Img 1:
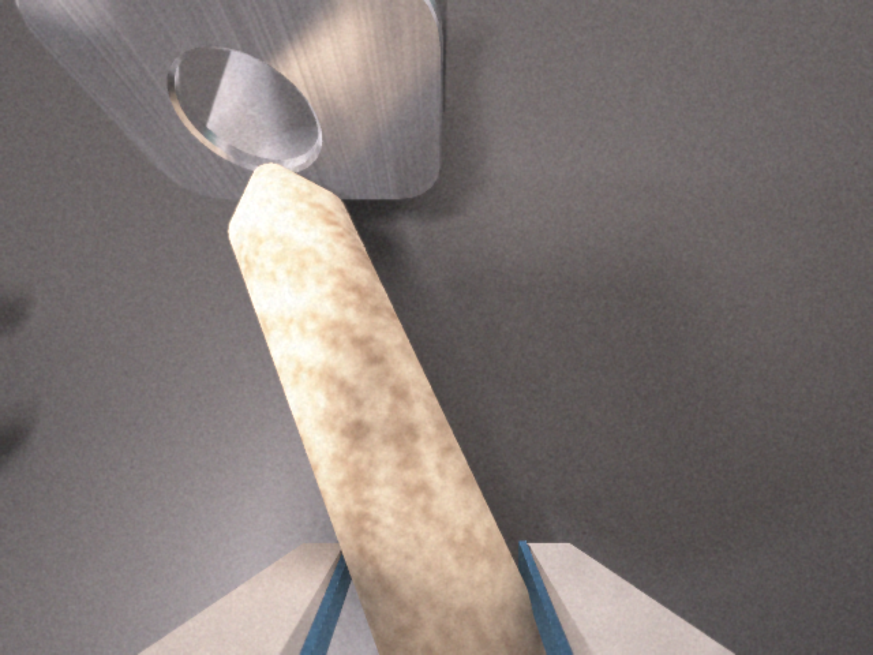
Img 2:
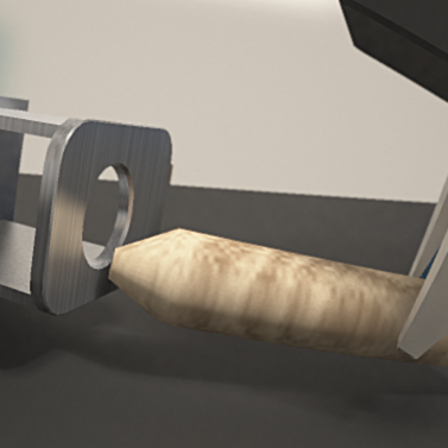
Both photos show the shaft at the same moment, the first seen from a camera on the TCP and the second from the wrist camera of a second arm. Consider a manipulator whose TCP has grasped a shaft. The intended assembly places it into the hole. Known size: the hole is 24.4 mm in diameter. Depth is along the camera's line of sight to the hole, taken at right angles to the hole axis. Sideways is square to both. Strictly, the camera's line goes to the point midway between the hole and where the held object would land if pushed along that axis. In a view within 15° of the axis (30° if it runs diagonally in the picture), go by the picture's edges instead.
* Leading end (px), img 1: (270, 177)
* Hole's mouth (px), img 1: (250, 122)
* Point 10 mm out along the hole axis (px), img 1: (240, 161)
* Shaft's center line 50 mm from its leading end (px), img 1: (358, 385)
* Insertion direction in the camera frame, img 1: [0.00, -0.93, 0.37]
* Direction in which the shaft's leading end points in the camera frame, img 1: [-0.44, -0.86, 0.26]
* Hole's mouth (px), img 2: (109, 216)
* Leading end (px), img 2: (111, 263)
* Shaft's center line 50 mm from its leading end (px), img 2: (305, 302)
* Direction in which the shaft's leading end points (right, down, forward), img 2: [-0.97, -0.23, -0.11]
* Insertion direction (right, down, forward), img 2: [-0.92, -0.17, 0.34]
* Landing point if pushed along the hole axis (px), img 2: (102, 260)
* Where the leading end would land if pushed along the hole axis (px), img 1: (272, 167)
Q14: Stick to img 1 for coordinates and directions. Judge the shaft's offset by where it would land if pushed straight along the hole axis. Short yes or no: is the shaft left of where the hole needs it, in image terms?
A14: No
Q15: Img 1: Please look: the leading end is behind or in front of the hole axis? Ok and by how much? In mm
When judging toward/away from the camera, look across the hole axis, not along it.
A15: Behind, 9.5 mm
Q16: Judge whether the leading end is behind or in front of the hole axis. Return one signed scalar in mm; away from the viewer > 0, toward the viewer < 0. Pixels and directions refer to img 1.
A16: +9.5
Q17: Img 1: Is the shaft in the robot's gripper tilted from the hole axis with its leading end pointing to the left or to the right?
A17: Left
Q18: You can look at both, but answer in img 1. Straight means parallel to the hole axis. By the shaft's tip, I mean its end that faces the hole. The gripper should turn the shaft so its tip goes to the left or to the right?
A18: So the tip goes to the right.
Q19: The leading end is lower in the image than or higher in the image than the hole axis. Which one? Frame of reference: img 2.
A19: Lower
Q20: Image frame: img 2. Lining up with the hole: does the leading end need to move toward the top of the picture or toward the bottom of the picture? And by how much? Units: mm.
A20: Up, 10.9 mm
